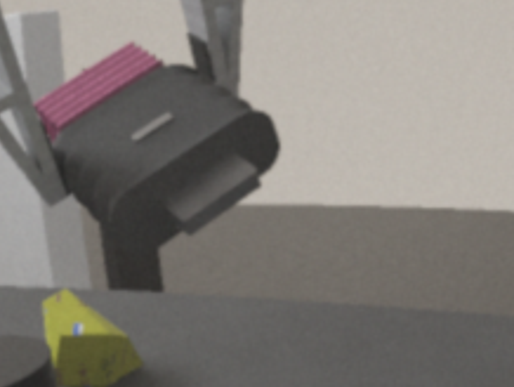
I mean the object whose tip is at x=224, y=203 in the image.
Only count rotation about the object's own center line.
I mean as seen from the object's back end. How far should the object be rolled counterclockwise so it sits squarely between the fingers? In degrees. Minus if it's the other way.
7

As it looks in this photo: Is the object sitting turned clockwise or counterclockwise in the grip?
Counterclockwise

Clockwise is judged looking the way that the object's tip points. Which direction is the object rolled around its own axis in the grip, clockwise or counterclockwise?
Clockwise
